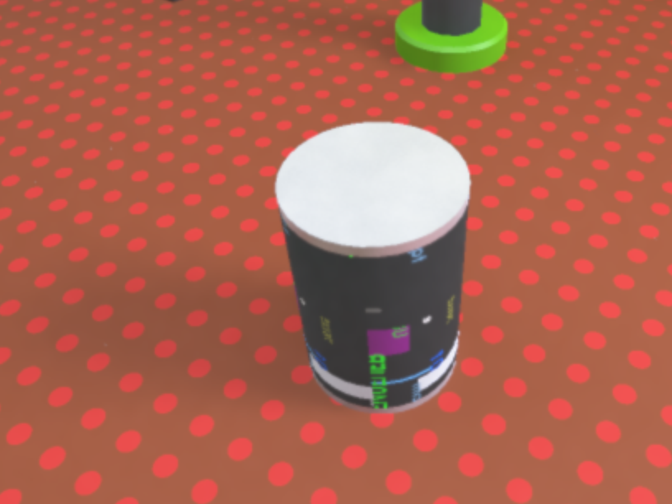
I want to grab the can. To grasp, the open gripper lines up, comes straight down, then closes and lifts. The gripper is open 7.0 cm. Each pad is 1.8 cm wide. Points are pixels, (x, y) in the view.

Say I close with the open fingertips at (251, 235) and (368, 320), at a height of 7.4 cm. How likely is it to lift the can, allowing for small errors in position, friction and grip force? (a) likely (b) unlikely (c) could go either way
b
